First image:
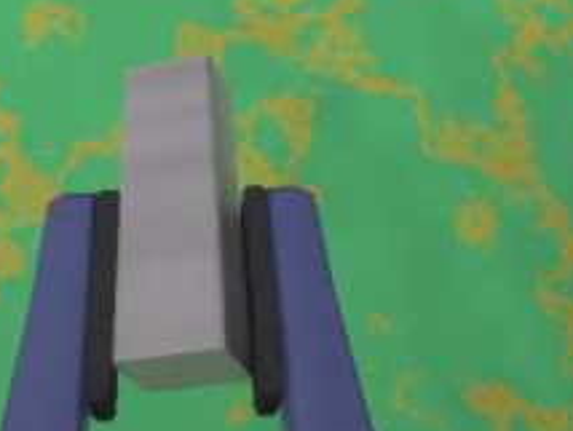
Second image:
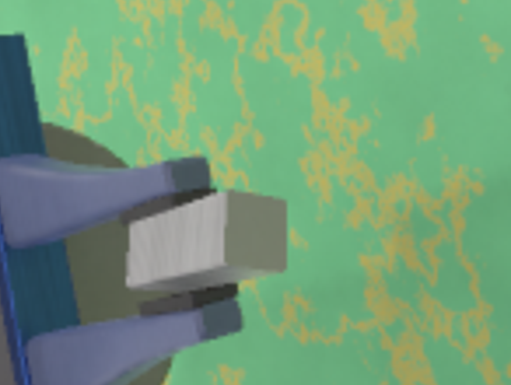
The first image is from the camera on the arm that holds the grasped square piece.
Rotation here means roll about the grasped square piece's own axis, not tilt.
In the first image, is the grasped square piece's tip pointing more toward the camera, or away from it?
away
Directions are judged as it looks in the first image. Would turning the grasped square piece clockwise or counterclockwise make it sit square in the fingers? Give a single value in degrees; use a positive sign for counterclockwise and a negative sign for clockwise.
-17
